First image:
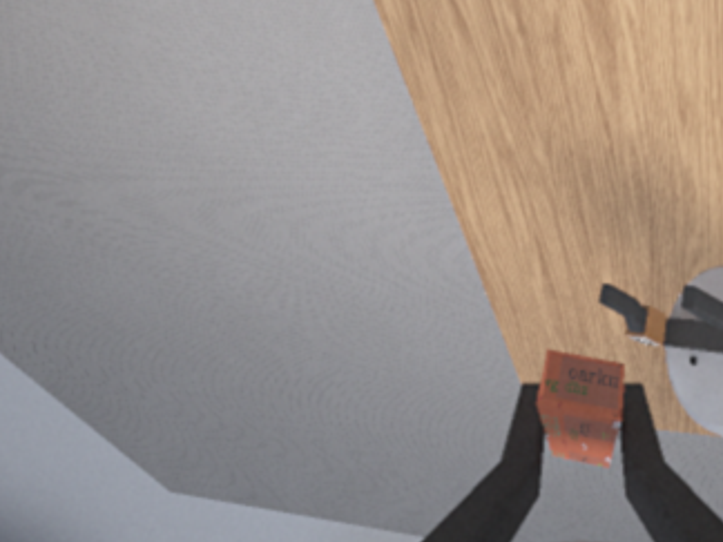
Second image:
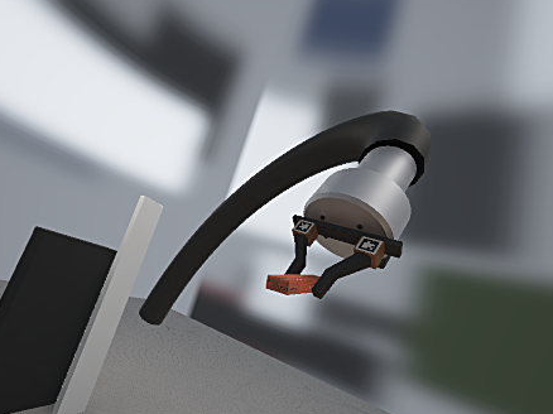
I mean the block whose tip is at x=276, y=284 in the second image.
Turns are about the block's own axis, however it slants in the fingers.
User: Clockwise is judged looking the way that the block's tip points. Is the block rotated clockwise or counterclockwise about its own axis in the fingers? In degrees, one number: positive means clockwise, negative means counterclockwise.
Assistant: 9
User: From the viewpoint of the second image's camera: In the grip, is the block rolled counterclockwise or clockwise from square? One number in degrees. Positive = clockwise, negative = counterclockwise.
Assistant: -9
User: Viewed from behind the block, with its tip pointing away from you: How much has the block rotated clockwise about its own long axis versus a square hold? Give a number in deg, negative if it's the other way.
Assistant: 9
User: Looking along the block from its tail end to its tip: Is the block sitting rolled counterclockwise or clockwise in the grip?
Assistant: Clockwise
